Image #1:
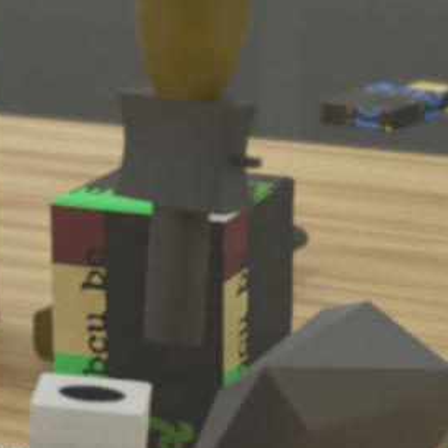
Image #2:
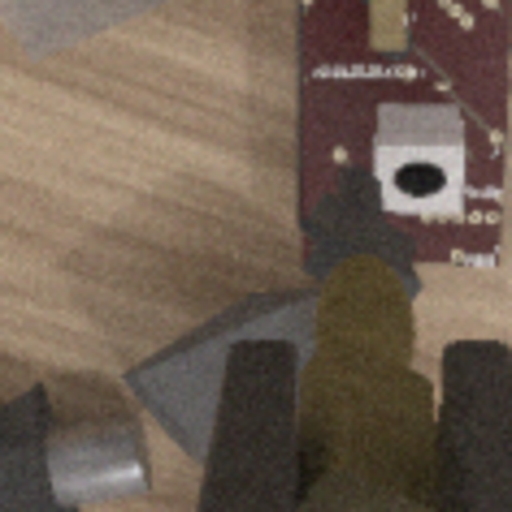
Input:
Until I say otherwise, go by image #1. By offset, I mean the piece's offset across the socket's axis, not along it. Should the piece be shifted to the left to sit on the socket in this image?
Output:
Yes

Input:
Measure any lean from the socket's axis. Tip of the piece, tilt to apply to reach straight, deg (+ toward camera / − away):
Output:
-3°

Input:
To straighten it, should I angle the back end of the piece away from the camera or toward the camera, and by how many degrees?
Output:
Toward the camera, 3 degrees

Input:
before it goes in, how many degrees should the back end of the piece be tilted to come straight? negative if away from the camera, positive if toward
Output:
+3°

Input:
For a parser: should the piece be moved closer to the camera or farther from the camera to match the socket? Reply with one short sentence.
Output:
It should be moved farther from the camera.
